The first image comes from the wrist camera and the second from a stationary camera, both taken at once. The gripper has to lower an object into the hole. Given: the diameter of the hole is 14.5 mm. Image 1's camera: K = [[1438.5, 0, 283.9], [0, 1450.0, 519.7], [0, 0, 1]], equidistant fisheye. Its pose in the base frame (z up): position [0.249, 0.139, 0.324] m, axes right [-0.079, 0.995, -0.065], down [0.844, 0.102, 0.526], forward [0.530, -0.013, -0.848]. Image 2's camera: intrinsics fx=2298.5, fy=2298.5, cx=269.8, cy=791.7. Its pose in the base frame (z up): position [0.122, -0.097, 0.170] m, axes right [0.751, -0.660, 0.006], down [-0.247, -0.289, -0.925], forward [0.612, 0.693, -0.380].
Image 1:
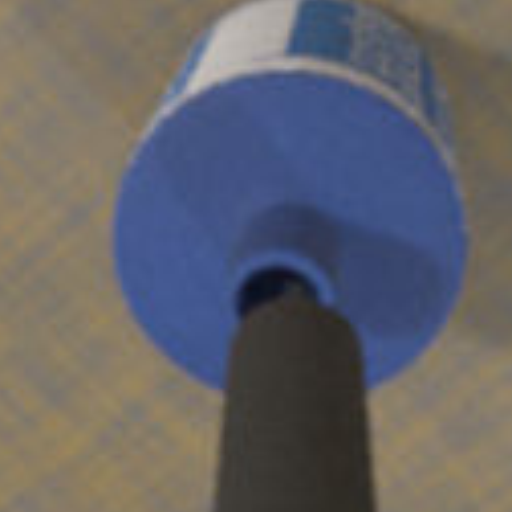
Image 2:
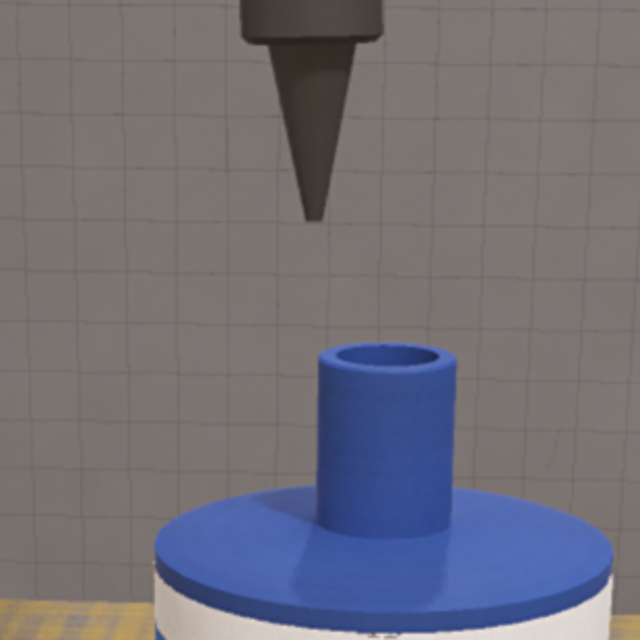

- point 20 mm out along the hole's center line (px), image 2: (391, 208)
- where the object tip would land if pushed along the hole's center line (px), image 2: (312, 362)

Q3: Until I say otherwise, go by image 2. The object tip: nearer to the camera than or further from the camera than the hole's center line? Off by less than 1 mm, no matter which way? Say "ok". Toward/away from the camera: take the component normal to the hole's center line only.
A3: nearer

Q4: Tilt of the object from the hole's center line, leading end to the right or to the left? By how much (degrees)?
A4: right, 1°

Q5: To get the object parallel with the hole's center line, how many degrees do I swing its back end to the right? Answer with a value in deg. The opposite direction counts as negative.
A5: +1
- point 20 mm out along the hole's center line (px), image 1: (268, 357)

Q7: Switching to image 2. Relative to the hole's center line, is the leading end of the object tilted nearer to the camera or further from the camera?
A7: nearer

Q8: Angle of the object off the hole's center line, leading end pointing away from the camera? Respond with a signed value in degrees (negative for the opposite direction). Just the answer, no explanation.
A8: -3
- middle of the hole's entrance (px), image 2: (387, 355)
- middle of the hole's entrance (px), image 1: (277, 305)
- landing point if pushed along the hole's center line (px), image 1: (302, 243)
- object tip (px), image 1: (296, 289)
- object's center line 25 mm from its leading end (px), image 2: (311, 24)

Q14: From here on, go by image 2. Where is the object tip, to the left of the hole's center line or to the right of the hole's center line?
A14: left
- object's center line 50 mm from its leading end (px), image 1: (295, 460)
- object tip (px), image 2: (314, 221)
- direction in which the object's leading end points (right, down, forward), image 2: [0.02, 0.94, 0.33]

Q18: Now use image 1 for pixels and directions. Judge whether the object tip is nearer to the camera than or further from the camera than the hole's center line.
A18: nearer
